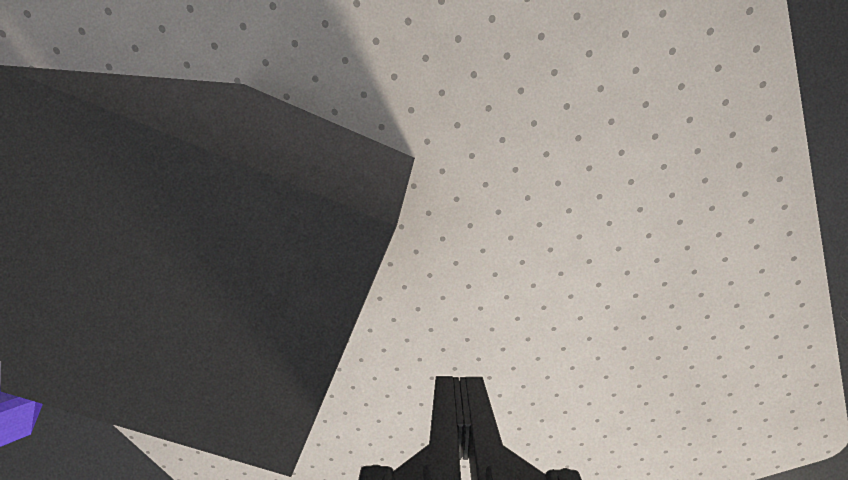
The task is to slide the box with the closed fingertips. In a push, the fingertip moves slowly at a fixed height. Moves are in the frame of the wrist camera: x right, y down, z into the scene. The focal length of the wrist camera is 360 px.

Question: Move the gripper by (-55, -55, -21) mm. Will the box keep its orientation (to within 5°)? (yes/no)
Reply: no

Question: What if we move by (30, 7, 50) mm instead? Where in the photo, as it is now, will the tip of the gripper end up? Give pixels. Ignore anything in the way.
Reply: (512, 361)

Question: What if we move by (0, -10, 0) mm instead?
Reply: (458, 361)

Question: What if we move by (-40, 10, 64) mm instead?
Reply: (366, 359)
